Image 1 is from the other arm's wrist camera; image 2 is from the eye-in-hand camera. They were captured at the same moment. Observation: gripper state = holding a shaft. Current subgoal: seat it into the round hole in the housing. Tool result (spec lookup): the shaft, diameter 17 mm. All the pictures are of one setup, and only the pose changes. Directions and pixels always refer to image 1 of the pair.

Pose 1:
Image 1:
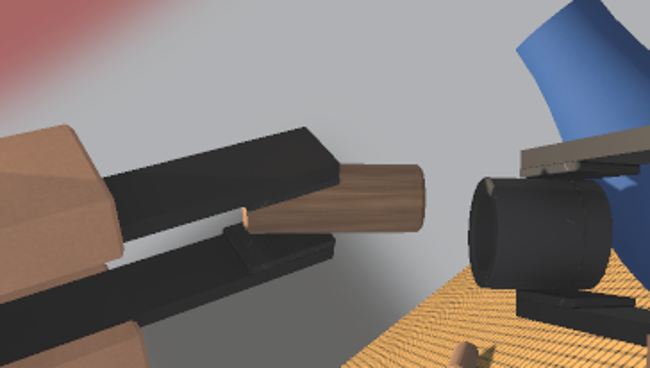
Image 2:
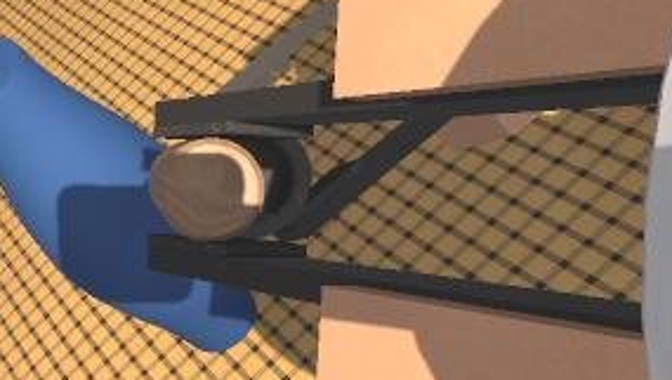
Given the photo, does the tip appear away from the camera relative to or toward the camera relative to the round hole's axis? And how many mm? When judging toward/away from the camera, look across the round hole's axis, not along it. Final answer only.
Away, 11.5 mm
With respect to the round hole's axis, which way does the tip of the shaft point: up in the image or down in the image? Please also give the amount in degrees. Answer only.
Up, 2°
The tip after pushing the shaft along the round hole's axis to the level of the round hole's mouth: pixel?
(470, 199)
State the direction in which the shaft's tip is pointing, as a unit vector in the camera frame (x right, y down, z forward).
[0.99, -0.01, 0.13]

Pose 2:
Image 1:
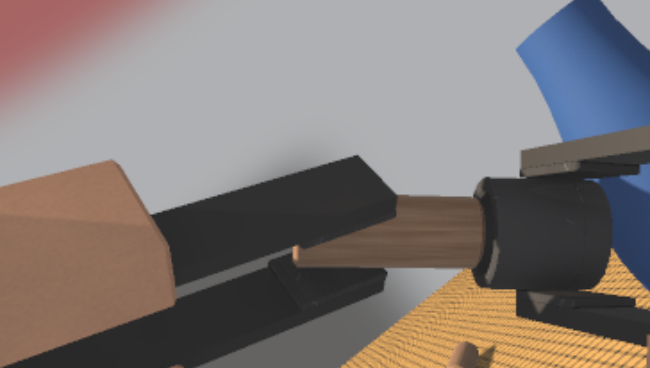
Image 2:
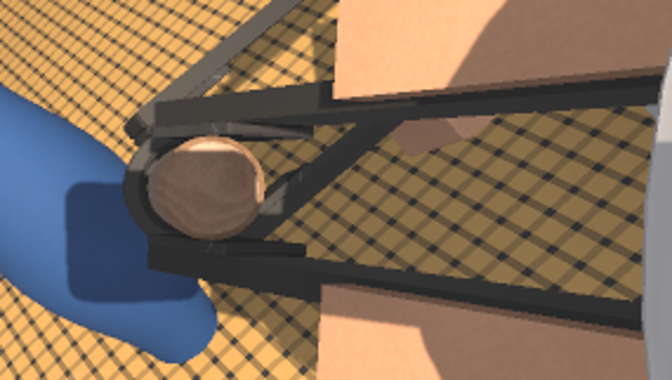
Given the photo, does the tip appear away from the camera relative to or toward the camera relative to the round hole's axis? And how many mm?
0.0 mm
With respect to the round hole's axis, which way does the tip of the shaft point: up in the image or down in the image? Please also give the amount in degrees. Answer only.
0°
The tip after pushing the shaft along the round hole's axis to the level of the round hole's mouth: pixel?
(481, 233)
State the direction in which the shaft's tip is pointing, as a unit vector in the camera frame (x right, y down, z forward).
[0.99, 0.01, 0.15]

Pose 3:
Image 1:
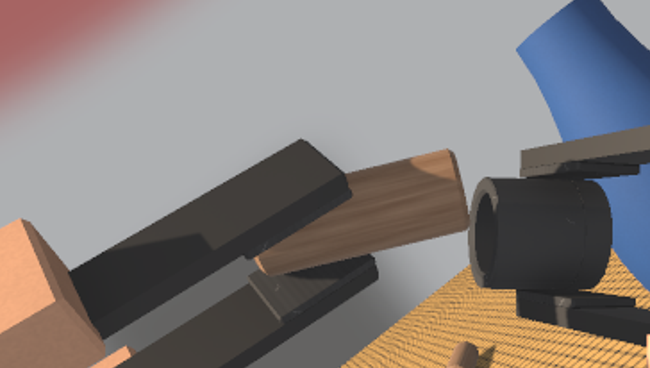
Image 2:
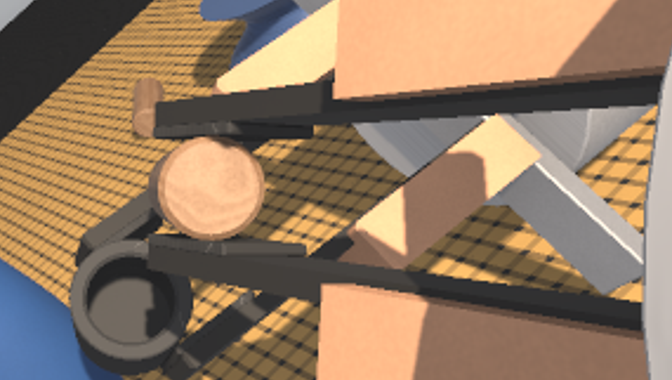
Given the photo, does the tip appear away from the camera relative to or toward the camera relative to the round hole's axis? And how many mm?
Toward, 22.4 mm
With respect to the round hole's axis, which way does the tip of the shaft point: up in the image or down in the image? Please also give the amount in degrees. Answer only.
Up, 15°
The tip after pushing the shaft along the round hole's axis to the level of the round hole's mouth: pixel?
(513, 190)
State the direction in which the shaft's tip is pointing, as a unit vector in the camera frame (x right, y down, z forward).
[0.97, -0.23, -0.07]

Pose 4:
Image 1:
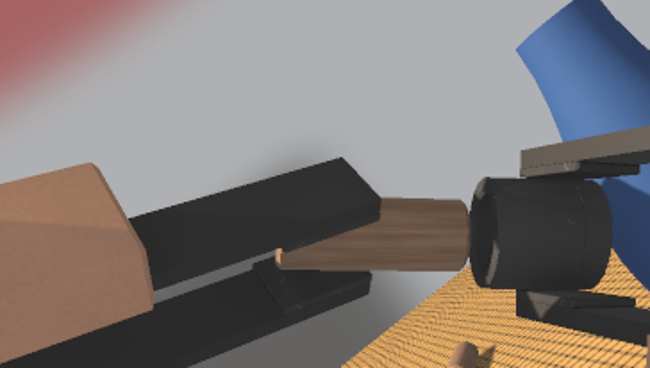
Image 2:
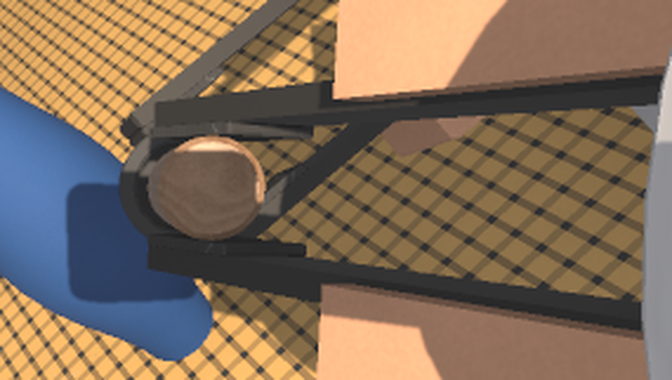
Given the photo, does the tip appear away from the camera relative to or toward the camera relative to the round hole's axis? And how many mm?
Toward, 0.6 mm
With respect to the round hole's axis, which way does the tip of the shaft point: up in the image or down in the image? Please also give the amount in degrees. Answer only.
0°
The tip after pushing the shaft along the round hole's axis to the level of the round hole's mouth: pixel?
(482, 236)
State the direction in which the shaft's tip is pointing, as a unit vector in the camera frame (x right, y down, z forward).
[0.99, 0.01, 0.15]

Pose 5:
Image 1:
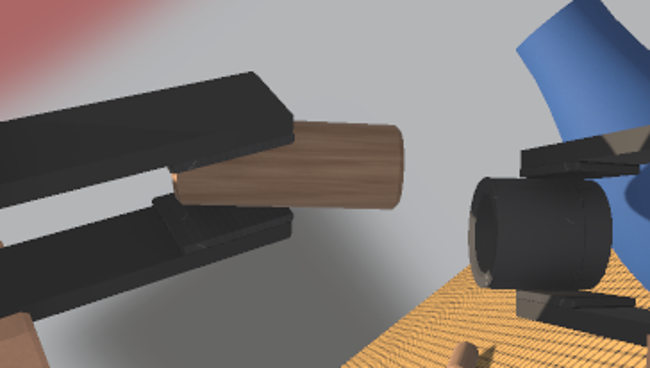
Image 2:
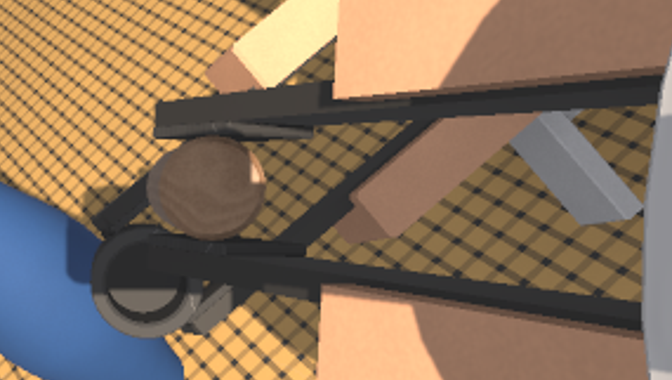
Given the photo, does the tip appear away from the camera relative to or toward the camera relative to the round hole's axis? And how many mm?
Toward, 19.4 mm
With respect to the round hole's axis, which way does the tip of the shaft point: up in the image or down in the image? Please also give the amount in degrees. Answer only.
0°
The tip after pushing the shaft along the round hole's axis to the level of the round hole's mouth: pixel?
(509, 171)
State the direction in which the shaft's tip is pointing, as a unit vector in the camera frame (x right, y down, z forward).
[0.99, 0.01, 0.15]
